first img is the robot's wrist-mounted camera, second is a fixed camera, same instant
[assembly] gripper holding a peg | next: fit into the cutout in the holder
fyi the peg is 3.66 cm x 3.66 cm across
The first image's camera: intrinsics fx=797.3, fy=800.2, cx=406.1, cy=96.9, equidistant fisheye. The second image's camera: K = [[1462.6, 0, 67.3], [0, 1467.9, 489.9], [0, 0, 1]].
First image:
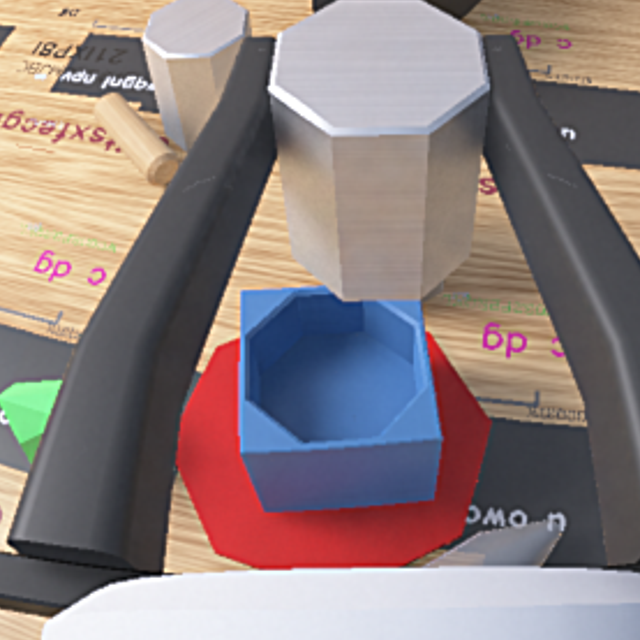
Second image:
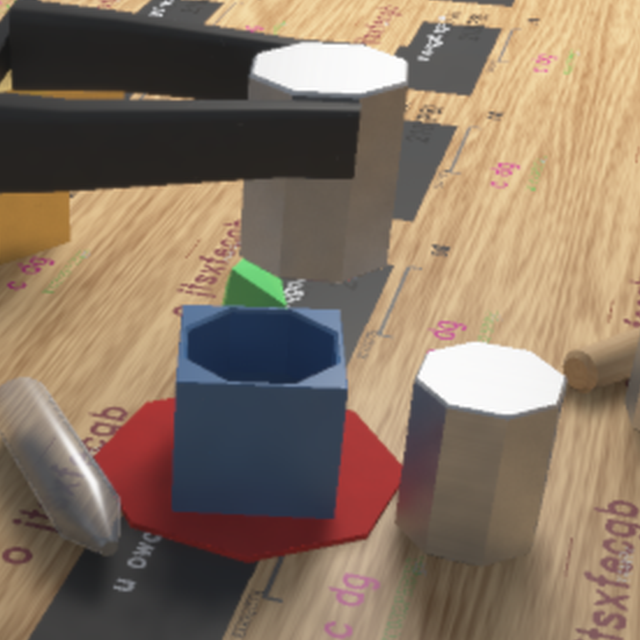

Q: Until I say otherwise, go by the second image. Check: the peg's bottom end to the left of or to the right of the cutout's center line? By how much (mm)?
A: 12 mm right
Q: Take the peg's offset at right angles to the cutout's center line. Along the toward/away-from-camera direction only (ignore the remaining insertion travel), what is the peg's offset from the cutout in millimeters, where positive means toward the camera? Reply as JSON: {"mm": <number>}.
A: {"mm": 12}
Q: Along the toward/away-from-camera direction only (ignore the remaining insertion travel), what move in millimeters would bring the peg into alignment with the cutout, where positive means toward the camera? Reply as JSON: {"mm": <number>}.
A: {"mm": -12}
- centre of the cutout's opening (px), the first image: (334, 361)
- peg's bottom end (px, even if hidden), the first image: (380, 231)
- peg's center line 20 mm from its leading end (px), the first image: (380, 166)
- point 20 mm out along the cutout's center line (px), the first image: (329, 315)
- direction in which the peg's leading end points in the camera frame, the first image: [-0.02, 0.75, 0.66]
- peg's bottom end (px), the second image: (313, 251)
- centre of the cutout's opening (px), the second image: (261, 344)
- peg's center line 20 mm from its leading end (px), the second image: (320, 176)
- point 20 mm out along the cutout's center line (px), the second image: (265, 278)
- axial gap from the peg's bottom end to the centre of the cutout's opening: 34 mm
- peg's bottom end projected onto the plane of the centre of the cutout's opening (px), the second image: (303, 368)
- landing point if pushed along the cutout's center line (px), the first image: (381, 317)
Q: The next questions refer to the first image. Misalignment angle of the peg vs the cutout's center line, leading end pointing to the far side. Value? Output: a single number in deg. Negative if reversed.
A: 0
